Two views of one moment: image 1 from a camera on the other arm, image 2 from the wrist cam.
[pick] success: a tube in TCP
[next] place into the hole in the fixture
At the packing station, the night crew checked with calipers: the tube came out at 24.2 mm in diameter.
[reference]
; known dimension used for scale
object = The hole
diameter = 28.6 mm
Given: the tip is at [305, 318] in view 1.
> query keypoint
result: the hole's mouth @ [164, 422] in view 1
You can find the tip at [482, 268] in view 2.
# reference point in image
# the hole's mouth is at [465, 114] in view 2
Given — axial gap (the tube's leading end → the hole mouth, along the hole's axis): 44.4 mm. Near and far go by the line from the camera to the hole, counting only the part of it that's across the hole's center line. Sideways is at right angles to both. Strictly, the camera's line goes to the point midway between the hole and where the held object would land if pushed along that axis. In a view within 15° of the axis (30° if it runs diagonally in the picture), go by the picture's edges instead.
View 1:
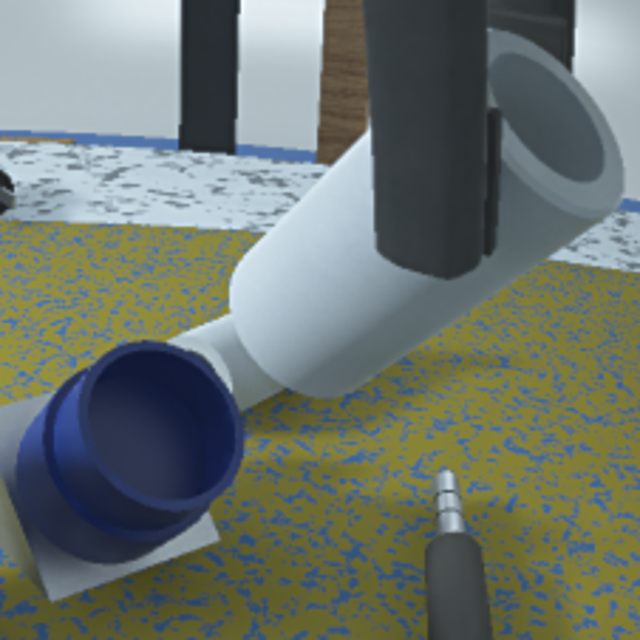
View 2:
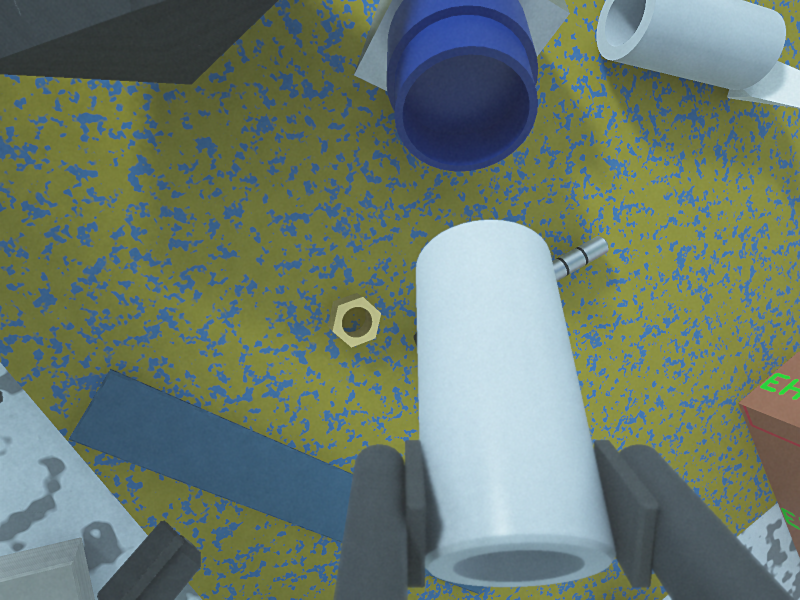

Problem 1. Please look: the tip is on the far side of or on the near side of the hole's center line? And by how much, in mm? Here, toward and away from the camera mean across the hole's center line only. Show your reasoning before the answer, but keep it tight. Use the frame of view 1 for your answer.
View 1: tip at [305, 318], hole at [164, 422]
View 2: tip at [482, 268], hole at [465, 114]
Let g be the gap along the axis, d the offset away from view 1's camera, and s the offset downward in view 1
s ≈ 2.0 mm
In view 1 it looks 24.6 mm out along the axis: 0.55 g + 0.84 d - 0.01 s = 24.6
In view 2 it looks -0.3 mm across the axis (right is positive): 0.95 d - 0.32 s = -0.3
Solving: g = 44.2 mm, d = 0.4 mm
So: 0.4 mm to the far side
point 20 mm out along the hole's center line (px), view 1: [215, 377]
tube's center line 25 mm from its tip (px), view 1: [411, 230]
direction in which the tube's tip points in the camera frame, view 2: [0.00, -0.79, 0.62]
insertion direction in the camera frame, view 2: [0.00, -0.79, 0.62]
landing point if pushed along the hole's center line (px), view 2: [465, 122]
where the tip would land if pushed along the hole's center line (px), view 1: [173, 430]
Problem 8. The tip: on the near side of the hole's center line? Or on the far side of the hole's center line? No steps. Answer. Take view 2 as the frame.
far side
